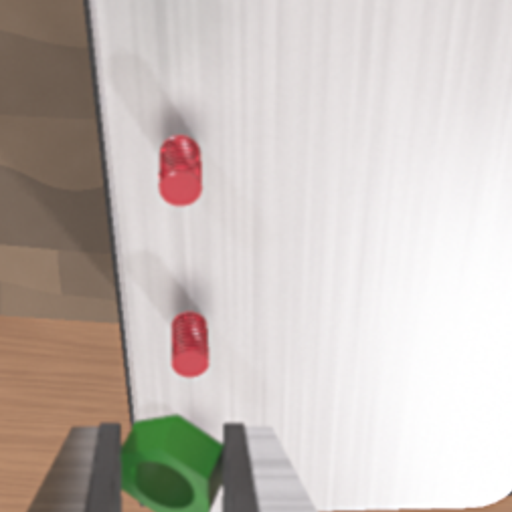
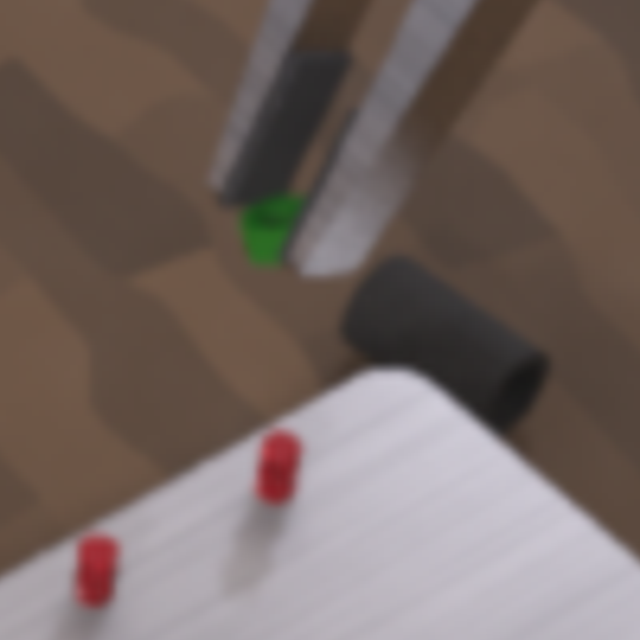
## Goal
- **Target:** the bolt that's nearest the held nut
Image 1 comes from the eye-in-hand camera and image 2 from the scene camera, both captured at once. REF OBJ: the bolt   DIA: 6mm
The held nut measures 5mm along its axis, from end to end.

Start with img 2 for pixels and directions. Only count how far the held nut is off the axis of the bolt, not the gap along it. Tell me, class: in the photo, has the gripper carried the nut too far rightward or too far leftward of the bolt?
It has carried it too far leftward.
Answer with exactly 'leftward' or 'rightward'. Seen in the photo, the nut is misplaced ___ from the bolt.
leftward
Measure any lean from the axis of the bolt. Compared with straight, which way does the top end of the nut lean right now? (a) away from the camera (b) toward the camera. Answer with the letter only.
a
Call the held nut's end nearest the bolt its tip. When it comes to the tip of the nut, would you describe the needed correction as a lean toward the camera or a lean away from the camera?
Away
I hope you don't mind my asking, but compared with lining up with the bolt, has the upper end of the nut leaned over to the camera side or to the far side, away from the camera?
Far side
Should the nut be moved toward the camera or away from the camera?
away from the camera
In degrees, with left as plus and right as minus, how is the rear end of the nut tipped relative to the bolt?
+15°
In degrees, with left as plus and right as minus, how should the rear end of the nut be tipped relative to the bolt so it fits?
-15°
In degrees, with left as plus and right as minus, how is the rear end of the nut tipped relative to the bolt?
+15°
